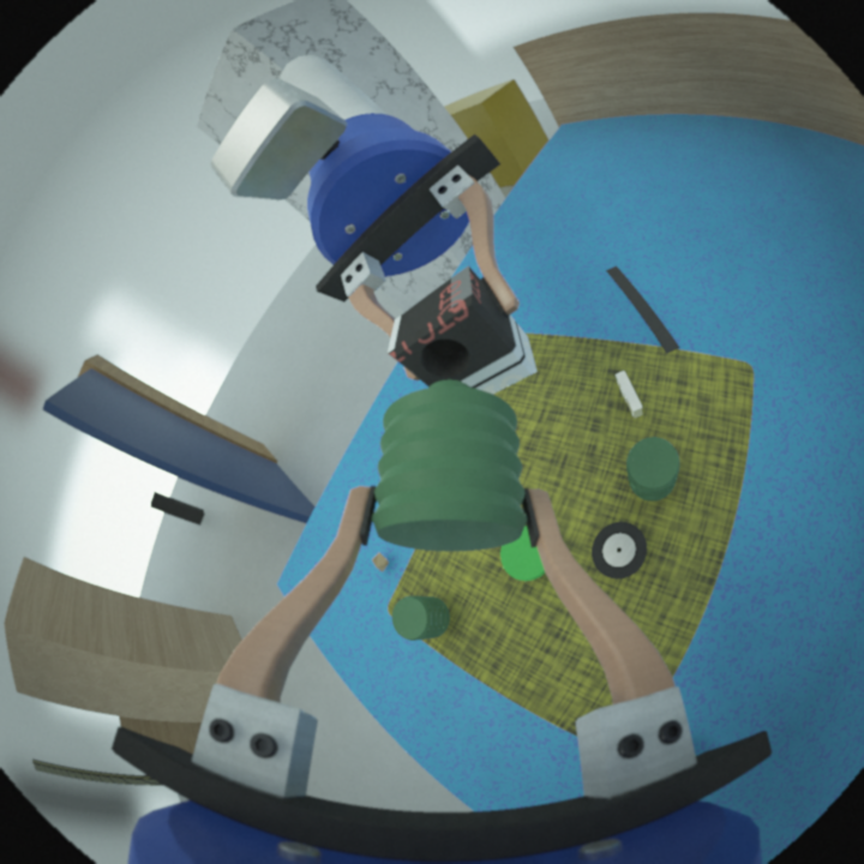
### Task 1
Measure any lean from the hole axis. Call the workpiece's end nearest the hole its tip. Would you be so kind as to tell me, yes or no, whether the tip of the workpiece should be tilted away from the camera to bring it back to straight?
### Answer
Yes
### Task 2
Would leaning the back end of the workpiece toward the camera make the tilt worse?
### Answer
No
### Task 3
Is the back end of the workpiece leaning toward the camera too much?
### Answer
No
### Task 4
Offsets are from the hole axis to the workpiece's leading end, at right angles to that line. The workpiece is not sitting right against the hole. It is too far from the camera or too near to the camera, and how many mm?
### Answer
Too far from the camera, by 6 mm.
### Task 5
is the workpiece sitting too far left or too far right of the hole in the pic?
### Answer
too far right
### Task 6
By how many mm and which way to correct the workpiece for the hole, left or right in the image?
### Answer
2 mm left
